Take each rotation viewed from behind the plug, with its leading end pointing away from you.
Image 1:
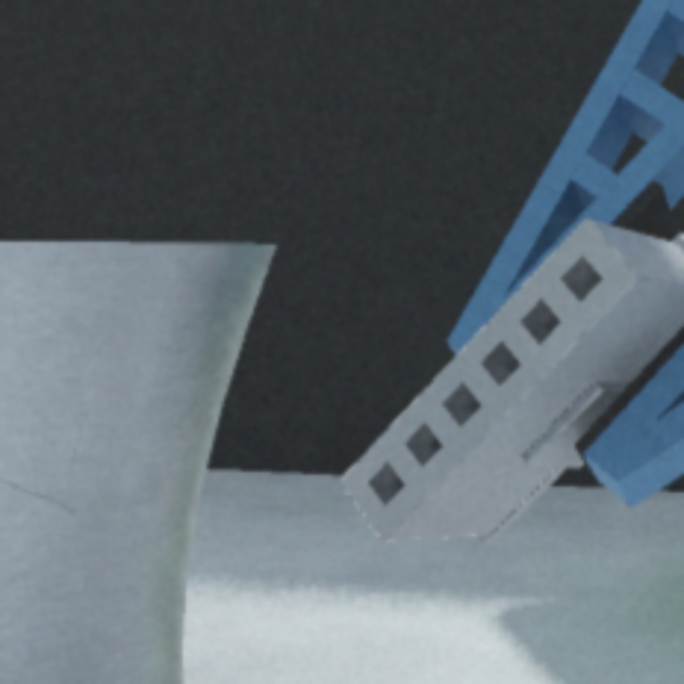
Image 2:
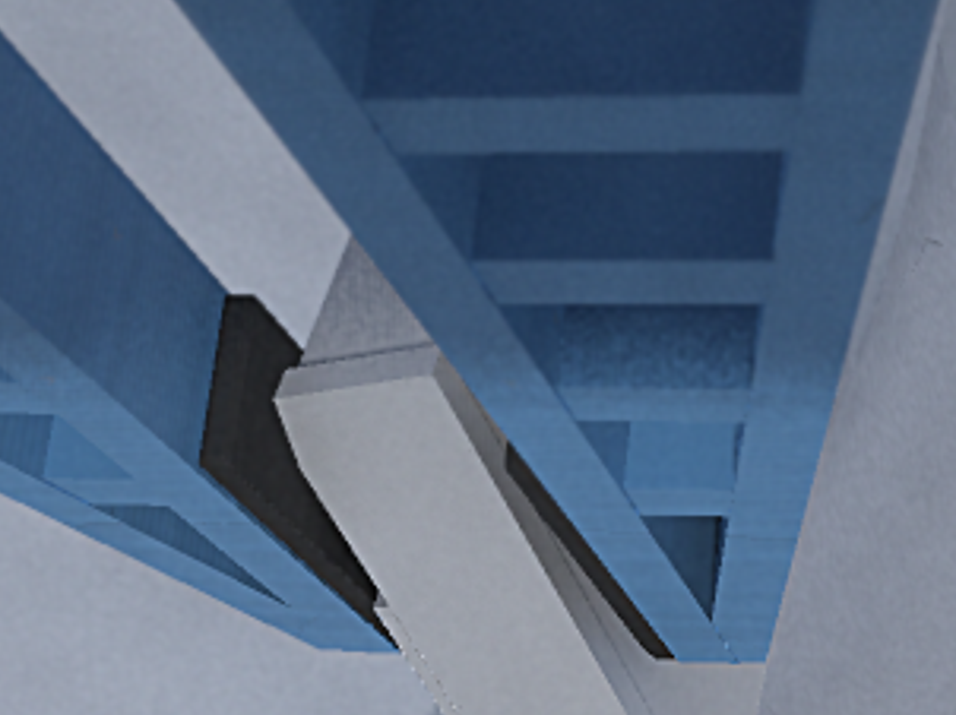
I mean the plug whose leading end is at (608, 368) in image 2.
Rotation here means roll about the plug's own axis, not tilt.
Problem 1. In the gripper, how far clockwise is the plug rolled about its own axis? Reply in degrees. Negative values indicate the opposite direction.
-12
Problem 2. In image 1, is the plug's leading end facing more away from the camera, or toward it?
Toward
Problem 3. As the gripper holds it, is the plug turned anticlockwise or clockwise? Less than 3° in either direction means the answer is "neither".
Anticlockwise
